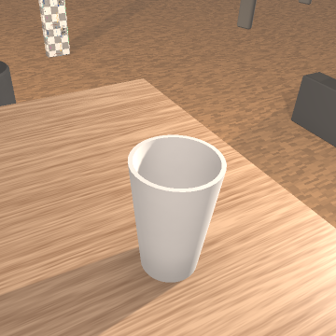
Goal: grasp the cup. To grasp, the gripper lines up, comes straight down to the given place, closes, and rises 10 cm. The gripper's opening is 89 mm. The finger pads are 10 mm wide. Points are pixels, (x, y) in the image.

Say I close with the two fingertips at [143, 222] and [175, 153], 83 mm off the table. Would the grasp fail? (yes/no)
no
